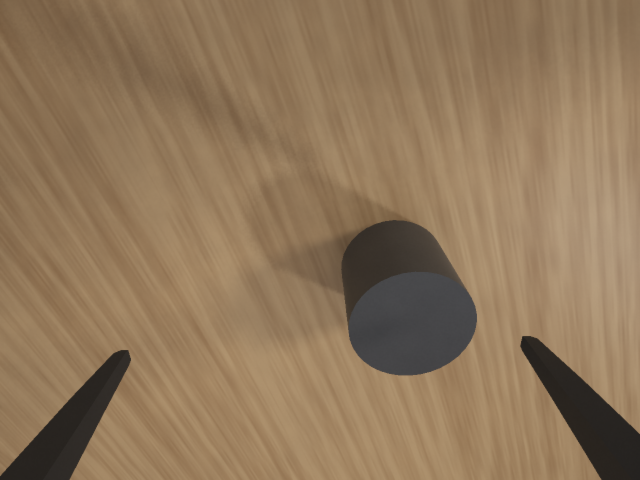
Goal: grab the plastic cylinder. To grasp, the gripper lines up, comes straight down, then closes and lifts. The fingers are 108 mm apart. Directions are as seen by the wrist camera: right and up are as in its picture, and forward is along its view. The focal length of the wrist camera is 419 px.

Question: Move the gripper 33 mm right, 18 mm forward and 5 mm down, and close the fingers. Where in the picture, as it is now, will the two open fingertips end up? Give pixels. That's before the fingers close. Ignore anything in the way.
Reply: [260, 356] and [599, 344]

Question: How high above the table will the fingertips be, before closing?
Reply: 50 mm

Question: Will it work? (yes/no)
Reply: no
